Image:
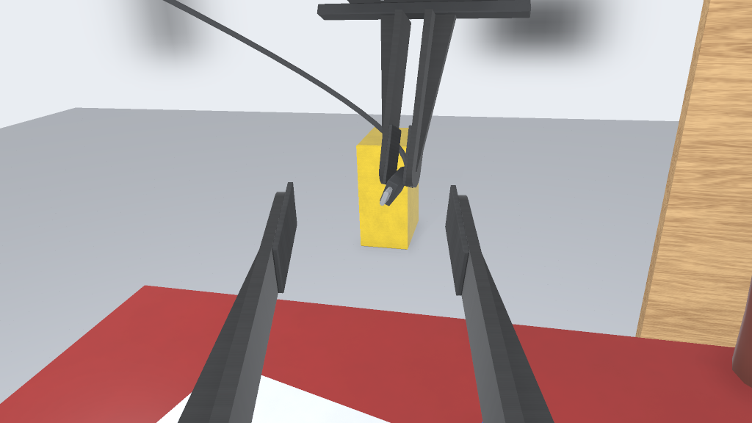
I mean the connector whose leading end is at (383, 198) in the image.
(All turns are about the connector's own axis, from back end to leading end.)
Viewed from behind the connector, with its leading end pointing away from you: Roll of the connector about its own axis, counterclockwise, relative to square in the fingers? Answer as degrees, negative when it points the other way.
23
